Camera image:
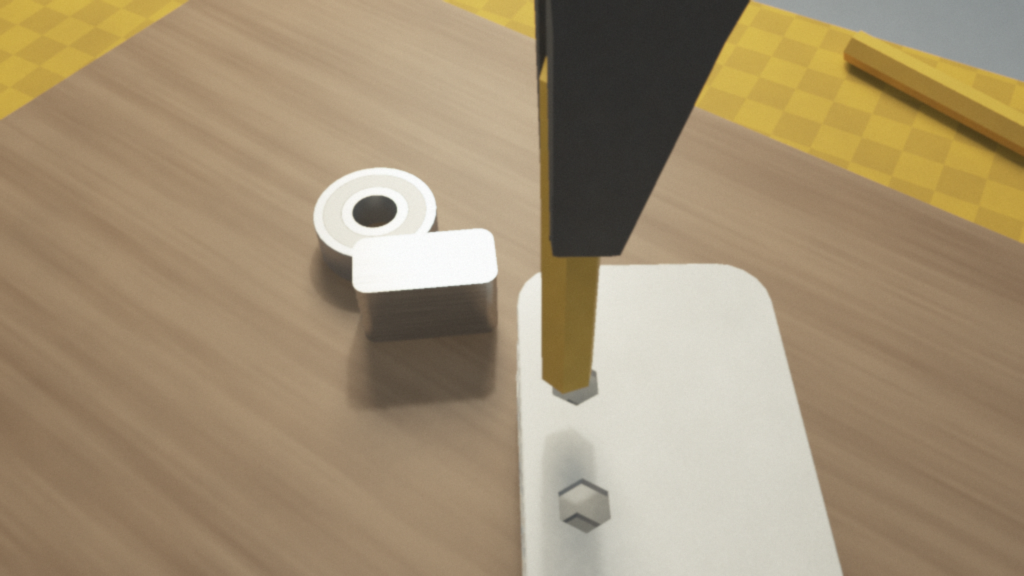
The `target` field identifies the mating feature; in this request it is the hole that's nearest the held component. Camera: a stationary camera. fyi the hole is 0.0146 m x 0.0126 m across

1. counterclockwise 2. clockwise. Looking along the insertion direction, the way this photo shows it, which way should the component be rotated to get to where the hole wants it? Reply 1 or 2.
1
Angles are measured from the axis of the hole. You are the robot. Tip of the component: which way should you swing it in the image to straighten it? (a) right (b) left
b
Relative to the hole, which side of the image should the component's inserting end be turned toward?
Left
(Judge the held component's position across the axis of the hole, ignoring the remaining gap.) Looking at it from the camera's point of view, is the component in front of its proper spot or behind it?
front
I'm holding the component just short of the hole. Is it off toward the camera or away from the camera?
It's off toward the camera.
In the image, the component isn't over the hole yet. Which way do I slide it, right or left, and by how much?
Right, 2.3 mm
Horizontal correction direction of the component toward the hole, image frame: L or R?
R
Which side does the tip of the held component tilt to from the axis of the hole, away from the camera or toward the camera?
toward
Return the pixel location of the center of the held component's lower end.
[567, 371]
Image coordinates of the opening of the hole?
[574, 382]
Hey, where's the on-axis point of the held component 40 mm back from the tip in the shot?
[570, 269]
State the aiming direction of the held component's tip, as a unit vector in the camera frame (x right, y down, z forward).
[0.03, 0.64, 0.77]
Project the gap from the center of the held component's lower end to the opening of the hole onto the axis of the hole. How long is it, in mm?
14.5 mm
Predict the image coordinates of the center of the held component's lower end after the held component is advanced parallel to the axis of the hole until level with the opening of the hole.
[564, 400]
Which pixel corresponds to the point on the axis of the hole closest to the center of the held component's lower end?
[577, 353]
